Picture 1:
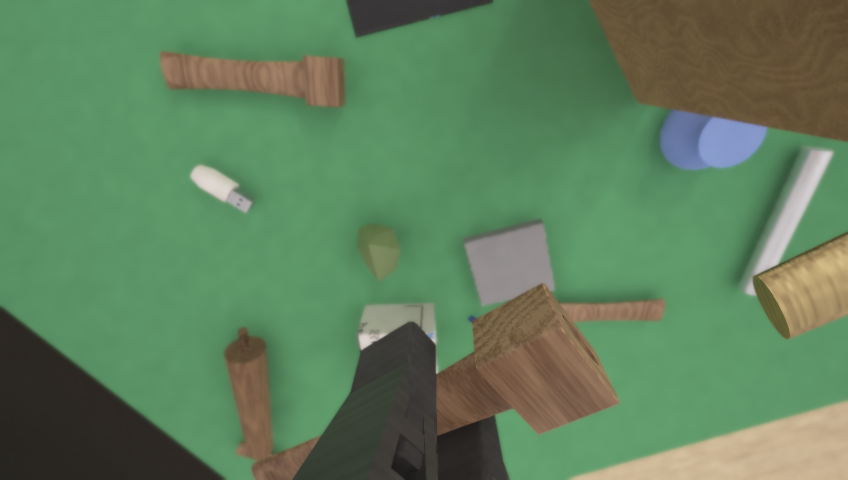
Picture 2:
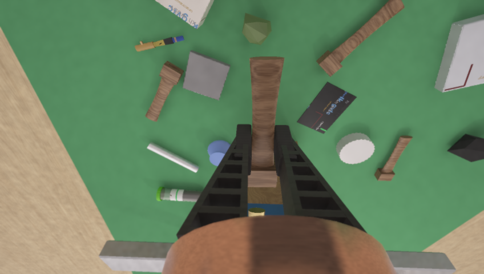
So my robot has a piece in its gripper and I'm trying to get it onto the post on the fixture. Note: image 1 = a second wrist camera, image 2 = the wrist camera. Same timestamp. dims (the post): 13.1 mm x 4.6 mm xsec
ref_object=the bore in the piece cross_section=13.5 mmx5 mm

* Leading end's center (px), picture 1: (580, 340)
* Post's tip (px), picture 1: (771, 308)
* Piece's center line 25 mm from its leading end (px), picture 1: (467, 393)
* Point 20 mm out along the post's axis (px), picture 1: (635, 368)
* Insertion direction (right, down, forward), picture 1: [0.80, -0.53, -0.29]
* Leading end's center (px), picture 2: (260, 180)
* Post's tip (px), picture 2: (256, 210)
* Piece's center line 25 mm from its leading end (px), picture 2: (262, 154)
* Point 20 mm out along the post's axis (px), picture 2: (258, 194)
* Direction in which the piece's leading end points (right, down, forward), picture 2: [0.02, 0.82, 0.57]
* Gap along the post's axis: 25.3 mm
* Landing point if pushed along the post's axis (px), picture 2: (258, 201)
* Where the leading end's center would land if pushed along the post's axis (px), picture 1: (725, 269)
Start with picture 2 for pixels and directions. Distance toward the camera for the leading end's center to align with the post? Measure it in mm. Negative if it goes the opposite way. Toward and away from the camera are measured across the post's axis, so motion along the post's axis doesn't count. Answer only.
8.2
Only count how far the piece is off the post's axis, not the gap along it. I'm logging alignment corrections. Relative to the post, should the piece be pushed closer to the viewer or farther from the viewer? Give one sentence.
It should be pushed closer to the viewer.
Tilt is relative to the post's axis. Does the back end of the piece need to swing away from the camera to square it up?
No
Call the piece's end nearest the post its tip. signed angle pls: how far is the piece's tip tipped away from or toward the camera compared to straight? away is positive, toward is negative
-2.3°
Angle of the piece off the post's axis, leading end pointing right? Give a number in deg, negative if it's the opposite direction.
1.2
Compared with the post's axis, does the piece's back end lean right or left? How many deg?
Left, 1.2°
